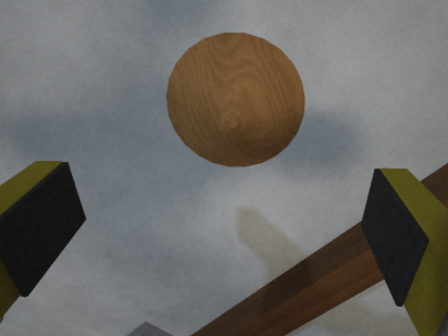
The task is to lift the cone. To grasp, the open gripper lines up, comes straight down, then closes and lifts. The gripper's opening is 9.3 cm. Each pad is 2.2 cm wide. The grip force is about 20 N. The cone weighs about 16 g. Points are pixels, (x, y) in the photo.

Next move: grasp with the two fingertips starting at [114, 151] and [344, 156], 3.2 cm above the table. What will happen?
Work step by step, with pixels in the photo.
Way in: clear.
Between the pads: nothing. They close 1.0 cm short of it.
Answer: The fingers miss it, and close on air.
